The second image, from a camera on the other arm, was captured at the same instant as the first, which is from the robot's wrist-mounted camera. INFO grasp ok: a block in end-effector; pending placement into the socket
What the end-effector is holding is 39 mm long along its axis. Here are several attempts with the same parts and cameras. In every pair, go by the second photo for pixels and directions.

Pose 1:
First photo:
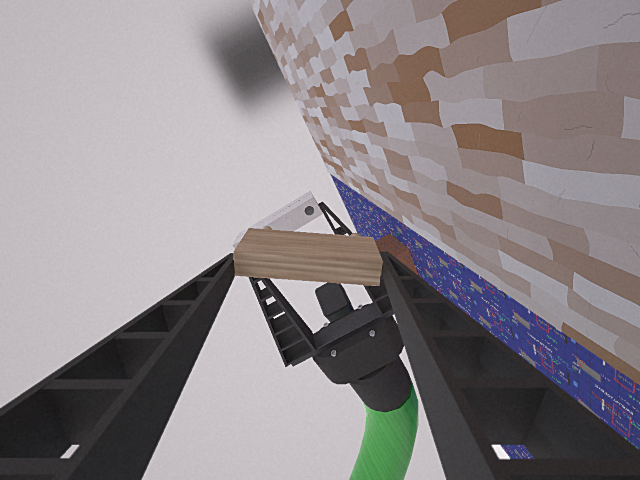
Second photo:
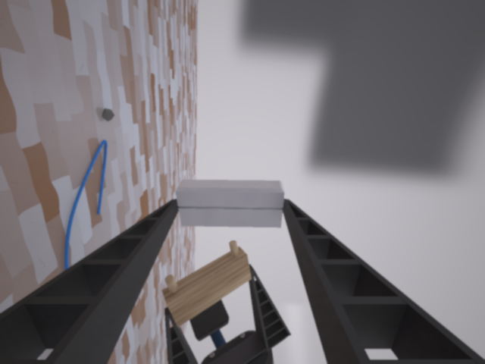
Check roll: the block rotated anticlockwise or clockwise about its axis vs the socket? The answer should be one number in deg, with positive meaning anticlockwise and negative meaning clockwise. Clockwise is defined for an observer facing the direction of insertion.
-34
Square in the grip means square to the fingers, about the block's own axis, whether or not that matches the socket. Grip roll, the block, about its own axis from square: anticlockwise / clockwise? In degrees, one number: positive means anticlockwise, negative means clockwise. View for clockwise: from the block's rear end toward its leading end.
-5
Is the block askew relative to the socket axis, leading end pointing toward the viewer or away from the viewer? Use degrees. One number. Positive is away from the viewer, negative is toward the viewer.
+2
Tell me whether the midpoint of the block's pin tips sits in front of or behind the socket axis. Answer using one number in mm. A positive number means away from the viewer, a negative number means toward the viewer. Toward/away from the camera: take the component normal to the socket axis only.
-0.4
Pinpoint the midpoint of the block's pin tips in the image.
[202, 258]

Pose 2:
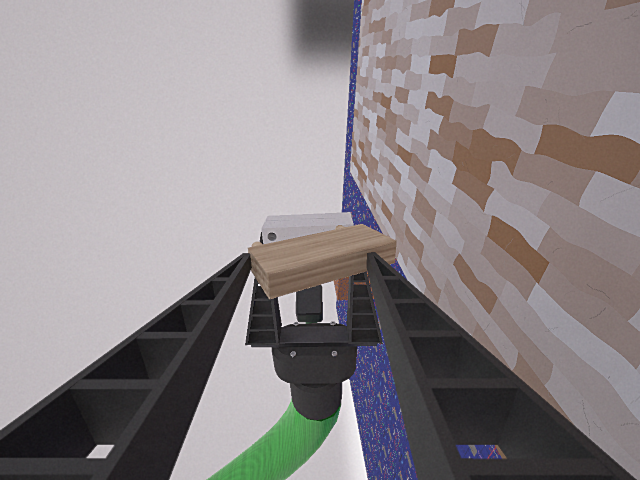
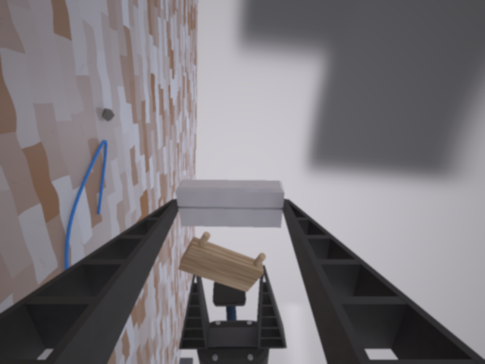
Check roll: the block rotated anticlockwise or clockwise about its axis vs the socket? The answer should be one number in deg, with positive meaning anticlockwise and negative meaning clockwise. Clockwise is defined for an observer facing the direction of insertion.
-2
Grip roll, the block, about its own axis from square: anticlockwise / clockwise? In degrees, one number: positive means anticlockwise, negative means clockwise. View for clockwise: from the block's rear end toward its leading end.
0
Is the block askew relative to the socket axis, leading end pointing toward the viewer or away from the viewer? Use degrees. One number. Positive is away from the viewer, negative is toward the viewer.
-3
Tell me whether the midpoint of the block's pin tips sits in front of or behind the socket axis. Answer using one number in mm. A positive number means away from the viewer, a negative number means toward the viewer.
+13.1
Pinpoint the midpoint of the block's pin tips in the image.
[236, 245]
